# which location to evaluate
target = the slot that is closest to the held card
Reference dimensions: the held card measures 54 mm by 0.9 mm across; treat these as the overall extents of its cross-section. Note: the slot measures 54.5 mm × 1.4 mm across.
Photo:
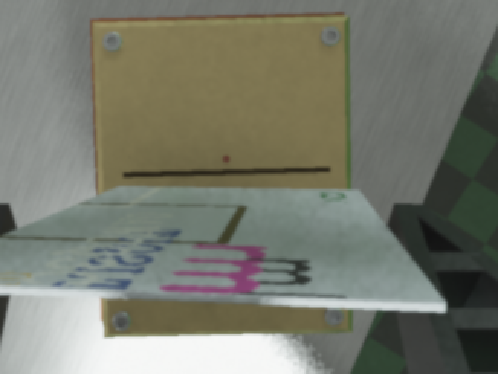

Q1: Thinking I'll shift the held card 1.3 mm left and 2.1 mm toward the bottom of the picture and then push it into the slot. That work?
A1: Not yet. That move goes the wrong way. Tilt the held card's rear end 8.2° right, pivoting on its tip. Shift the held card 1.3 mm left and 2.1 mm toward the top of the picture. Then push it straight in.
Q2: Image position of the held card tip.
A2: (235, 189)
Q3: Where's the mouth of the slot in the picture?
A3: (226, 172)
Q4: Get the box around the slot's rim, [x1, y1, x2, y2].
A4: [126, 167, 327, 177]
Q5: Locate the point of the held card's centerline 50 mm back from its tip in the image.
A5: (204, 229)
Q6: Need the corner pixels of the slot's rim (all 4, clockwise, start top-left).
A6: (126, 172), (327, 167), (327, 172), (126, 177)
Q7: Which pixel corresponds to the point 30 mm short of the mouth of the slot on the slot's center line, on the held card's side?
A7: (231, 183)
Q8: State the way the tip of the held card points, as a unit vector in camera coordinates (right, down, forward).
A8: [0.14, -0.07, 0.99]
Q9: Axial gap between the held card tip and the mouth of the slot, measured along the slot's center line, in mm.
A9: Can't tell exactly when looking along the axis: roughly 17 to 35 mm. A side view would settle it.
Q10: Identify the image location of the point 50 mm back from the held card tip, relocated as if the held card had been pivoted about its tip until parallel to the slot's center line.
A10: (252, 224)
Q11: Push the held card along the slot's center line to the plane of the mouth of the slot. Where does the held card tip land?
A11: (231, 180)
